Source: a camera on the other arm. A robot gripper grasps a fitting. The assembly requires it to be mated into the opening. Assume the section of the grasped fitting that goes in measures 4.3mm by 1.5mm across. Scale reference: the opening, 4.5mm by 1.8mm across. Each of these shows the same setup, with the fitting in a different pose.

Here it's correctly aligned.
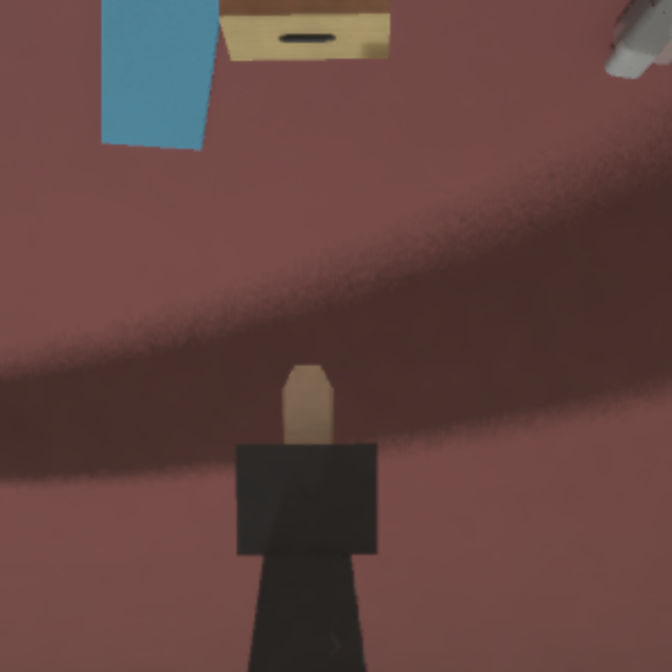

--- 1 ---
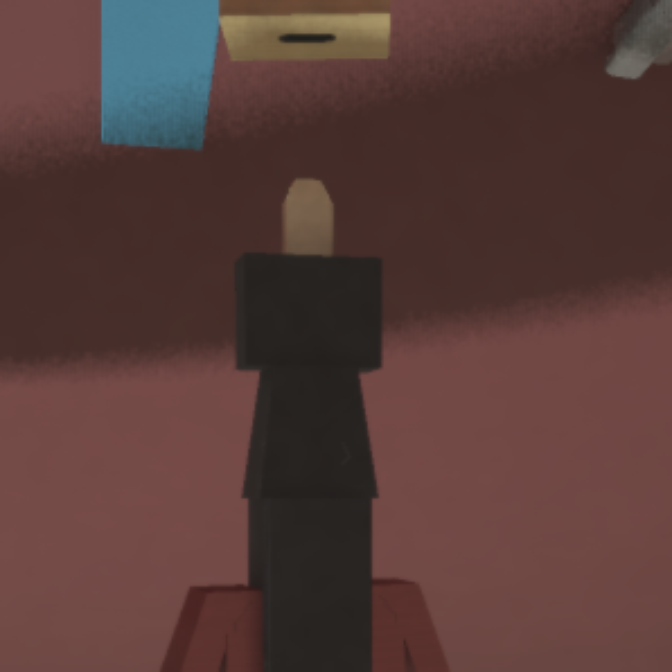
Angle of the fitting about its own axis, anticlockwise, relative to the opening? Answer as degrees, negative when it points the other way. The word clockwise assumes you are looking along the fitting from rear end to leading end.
-16
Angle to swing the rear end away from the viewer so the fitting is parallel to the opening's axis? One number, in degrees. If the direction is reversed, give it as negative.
0
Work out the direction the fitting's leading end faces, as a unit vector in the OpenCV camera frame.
[0.00, -1.00, -0.05]

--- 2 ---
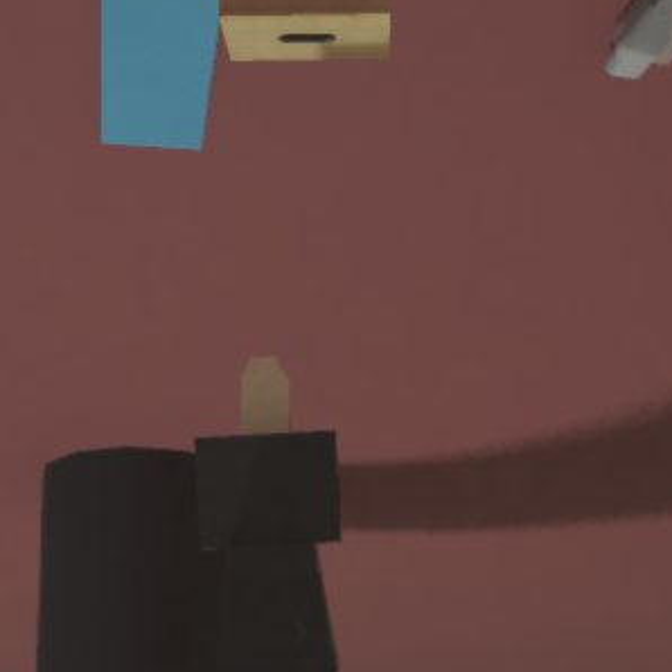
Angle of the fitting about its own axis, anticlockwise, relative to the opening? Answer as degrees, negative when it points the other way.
1
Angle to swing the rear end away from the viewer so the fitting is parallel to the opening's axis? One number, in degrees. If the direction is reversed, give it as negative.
2
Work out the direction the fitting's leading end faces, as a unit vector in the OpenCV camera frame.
[-0.05, -1.00, -0.01]

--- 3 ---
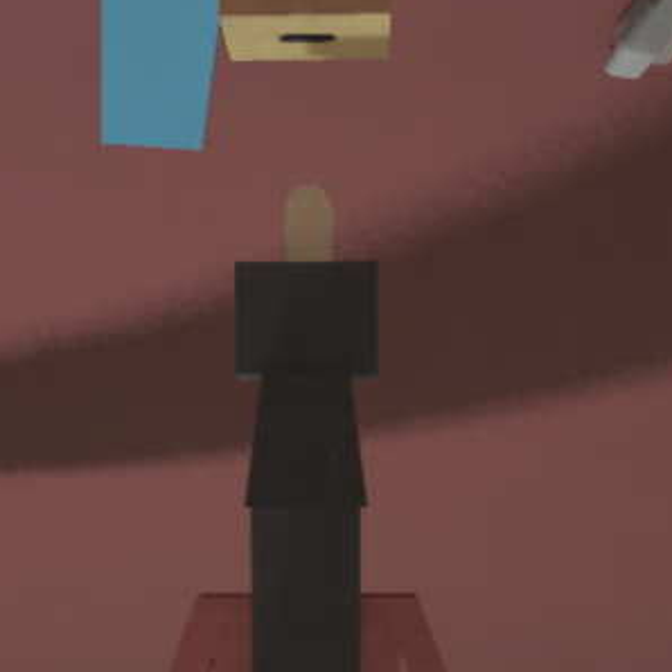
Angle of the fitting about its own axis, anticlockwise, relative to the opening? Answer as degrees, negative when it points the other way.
0
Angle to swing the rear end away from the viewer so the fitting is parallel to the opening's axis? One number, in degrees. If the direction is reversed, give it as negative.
0
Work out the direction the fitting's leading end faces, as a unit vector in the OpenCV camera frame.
[0.00, -1.00, -0.05]

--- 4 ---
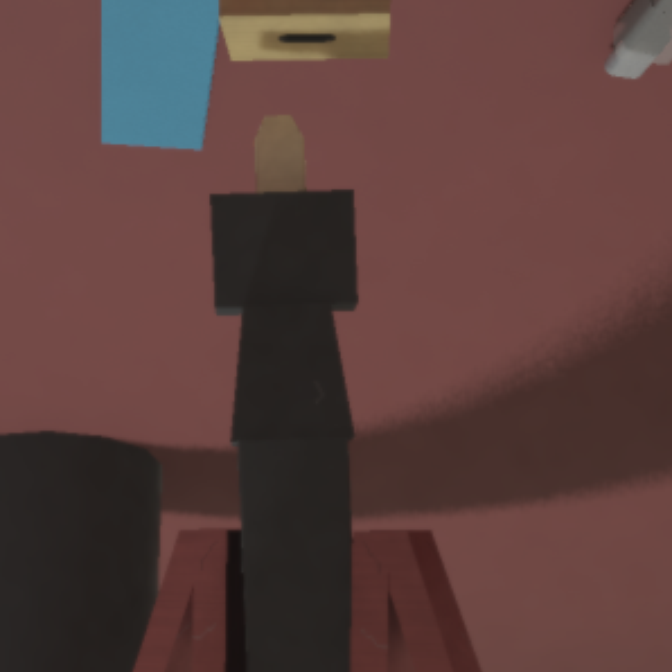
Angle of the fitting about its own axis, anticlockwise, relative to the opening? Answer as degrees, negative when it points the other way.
-4
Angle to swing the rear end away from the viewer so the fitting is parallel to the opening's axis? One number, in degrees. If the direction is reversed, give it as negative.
0
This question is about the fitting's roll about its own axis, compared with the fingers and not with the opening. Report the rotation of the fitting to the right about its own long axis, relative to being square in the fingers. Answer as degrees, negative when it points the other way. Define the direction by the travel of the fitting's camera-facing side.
29
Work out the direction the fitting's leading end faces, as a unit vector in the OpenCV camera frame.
[-0.04, -1.00, -0.05]

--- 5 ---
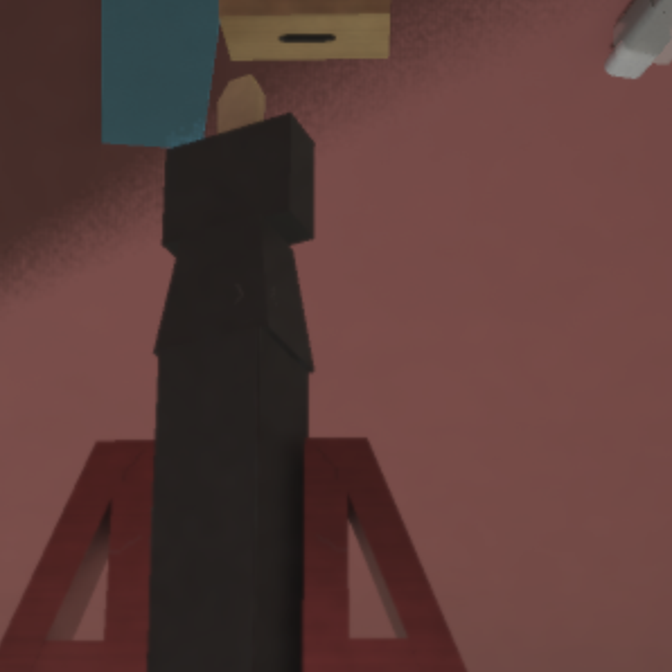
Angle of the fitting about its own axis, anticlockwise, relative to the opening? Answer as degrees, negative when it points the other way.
23
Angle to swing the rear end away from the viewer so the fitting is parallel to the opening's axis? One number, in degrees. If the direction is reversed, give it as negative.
22
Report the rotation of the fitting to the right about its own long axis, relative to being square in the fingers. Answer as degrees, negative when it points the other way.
-23
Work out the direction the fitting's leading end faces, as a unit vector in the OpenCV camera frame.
[0.00, -0.95, 0.32]

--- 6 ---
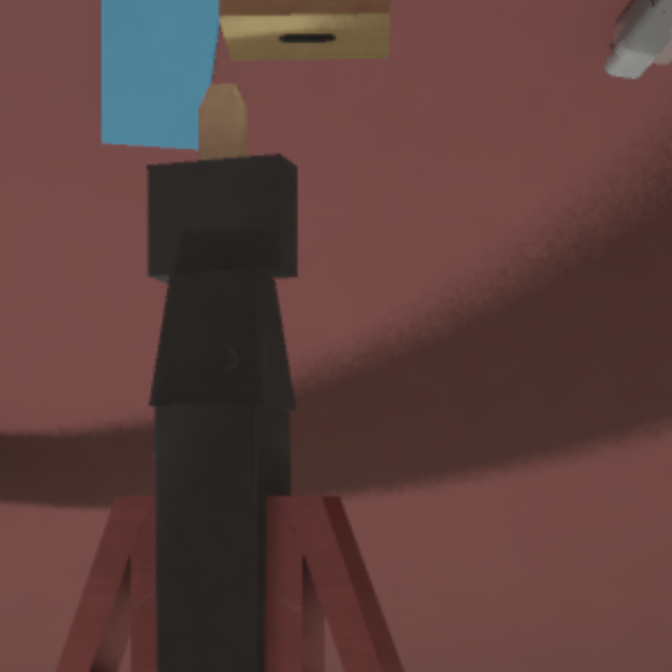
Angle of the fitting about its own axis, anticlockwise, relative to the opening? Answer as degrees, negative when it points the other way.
16
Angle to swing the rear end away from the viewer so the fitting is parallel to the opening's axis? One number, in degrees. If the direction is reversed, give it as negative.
0
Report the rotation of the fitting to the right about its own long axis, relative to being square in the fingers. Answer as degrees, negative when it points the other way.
0
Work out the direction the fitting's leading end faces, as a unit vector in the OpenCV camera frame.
[0.00, -1.00, -0.05]

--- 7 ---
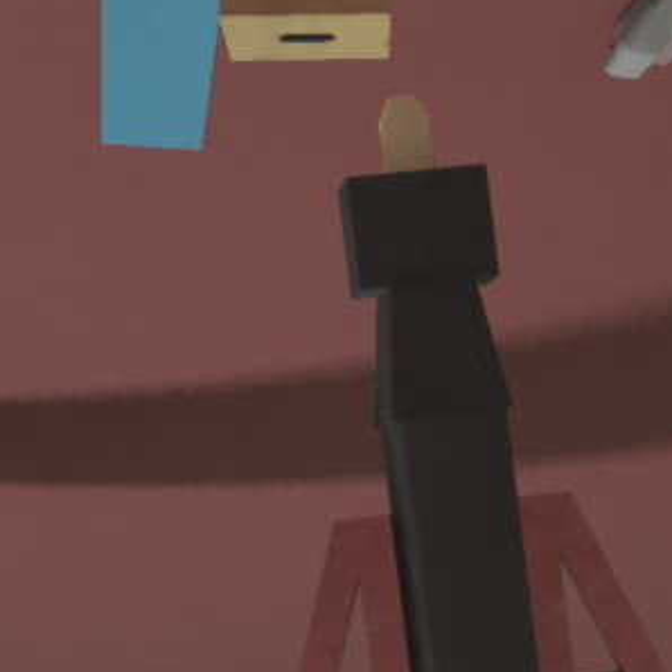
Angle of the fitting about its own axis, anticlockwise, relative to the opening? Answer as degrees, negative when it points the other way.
-10
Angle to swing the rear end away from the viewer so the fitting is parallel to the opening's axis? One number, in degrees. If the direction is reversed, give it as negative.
0
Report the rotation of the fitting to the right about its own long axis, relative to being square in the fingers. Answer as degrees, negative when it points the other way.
13
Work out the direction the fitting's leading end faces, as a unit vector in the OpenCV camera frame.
[-0.13, -0.99, -0.04]
